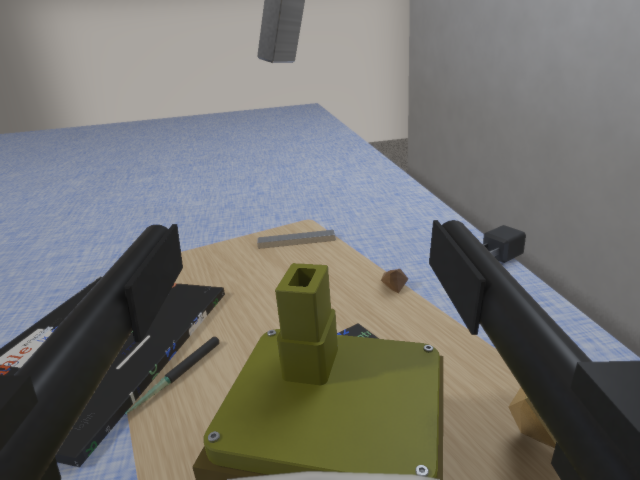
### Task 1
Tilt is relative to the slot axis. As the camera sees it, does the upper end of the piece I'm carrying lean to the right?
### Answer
Yes
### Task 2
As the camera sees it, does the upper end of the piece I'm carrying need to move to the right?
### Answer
No
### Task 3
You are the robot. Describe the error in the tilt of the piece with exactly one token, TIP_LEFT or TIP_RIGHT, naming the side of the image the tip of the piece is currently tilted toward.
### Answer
TIP_LEFT
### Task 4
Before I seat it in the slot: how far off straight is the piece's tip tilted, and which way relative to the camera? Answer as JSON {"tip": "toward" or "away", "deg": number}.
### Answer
{"tip": "away", "deg": 5}
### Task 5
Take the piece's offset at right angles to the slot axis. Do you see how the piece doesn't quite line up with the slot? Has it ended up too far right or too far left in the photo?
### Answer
It's ended up too far left.
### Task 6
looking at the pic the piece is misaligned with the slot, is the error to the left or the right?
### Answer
to the left
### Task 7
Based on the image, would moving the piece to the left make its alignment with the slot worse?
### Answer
Yes
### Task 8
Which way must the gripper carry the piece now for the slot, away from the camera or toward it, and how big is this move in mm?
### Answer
Toward the camera, 3.3 mm.
